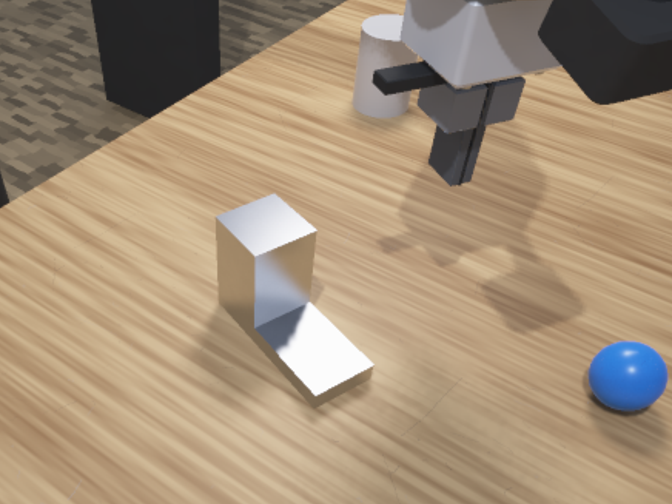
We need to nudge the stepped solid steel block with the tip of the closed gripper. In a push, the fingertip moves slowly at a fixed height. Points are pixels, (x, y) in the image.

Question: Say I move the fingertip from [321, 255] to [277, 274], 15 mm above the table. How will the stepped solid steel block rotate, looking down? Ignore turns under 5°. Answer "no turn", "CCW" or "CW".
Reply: CCW
